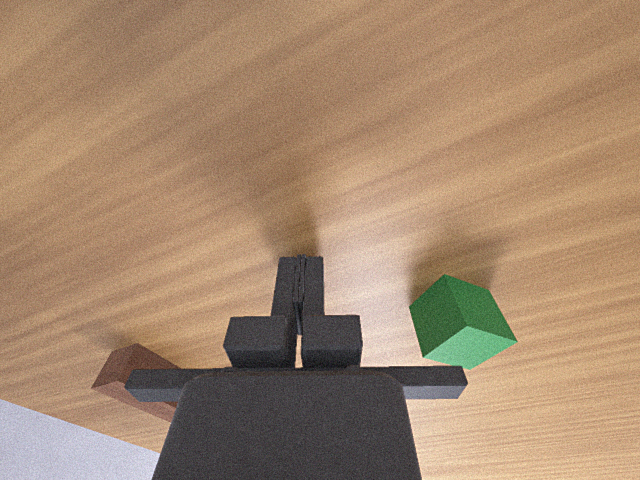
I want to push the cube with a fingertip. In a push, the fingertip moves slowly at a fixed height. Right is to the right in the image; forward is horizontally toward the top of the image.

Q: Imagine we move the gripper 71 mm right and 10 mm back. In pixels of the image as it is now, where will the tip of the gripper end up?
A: (460, 287)

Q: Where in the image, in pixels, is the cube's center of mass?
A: (457, 322)

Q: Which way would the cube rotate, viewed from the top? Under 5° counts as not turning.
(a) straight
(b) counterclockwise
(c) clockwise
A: c
